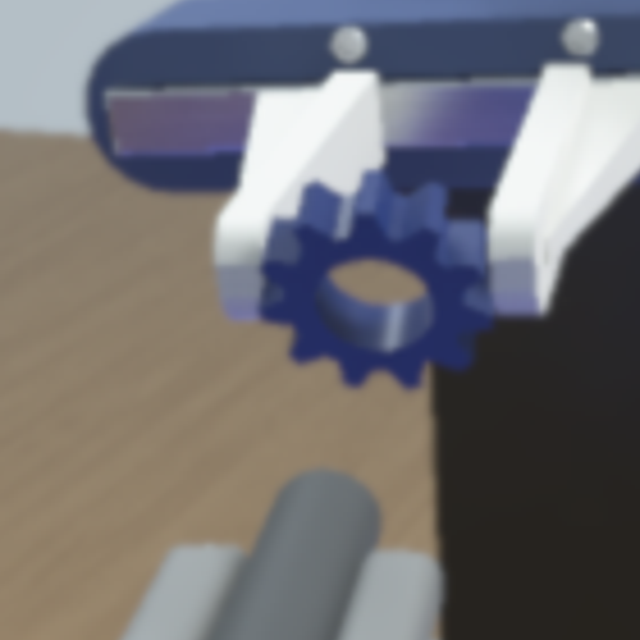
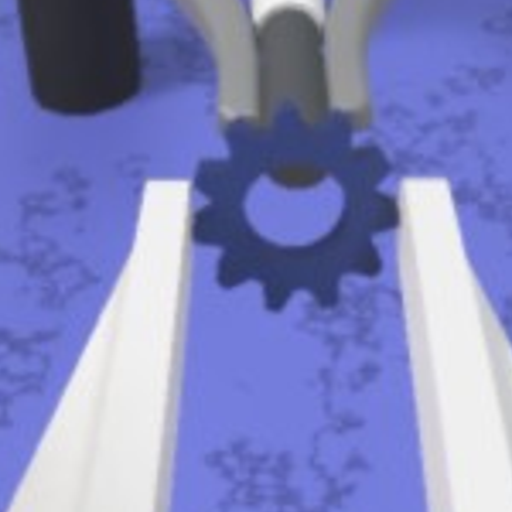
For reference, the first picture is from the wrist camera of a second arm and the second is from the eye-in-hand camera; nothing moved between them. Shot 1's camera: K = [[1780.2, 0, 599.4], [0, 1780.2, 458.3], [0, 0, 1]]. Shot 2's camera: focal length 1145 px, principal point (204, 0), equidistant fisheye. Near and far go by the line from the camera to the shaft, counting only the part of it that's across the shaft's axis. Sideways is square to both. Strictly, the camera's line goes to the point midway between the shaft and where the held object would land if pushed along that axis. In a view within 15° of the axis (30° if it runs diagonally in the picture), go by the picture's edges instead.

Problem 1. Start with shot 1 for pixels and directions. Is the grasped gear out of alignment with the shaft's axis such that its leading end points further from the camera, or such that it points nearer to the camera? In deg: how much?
18° further
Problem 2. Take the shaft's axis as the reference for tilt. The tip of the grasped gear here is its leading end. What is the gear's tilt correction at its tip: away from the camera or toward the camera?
The tip needs 18° toward the camera.
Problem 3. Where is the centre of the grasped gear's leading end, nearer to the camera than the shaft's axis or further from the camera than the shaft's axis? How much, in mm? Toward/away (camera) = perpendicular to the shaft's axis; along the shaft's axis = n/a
11 mm nearer
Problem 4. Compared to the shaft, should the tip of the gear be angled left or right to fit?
Left.
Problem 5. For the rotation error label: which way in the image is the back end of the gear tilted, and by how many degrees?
Left, 9°
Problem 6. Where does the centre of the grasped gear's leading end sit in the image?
(374, 306)
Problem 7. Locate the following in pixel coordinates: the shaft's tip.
(328, 515)
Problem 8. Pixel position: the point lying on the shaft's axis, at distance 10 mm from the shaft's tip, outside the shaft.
(346, 470)
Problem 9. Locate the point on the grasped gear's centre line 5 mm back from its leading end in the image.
(379, 276)
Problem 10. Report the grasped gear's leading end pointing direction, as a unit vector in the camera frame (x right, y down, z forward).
[-0.02, 0.72, -0.69]
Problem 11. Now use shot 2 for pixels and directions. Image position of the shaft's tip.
(298, 163)
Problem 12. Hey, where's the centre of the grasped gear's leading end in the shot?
(293, 198)
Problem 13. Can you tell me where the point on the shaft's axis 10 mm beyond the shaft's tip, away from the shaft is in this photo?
(300, 202)
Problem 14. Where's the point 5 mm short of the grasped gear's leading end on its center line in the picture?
(294, 209)
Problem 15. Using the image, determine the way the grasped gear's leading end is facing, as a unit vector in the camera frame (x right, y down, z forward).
[0.04, -0.09, 1.00]
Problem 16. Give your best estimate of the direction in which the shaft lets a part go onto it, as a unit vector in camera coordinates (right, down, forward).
[0.04, -0.43, 0.90]
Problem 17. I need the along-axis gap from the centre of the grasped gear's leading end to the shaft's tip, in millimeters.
26
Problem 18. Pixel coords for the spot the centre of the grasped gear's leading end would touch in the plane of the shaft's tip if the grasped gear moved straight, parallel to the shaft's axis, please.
(288, 95)
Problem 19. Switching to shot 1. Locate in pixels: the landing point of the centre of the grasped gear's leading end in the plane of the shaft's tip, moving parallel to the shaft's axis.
(331, 404)
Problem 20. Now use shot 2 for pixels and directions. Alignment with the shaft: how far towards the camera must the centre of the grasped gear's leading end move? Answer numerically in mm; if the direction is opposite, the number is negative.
-12
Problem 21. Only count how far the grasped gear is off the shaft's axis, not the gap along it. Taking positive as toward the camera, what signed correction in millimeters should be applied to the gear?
-12 mm
